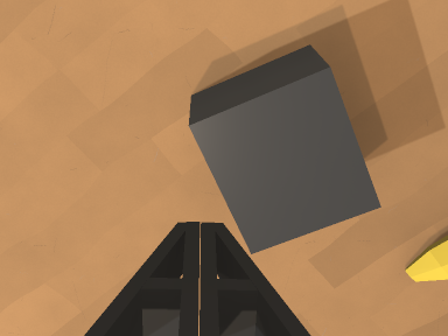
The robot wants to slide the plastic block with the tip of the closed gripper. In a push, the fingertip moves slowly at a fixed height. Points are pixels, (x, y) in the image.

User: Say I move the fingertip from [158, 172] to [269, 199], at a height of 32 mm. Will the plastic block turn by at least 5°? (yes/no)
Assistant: yes
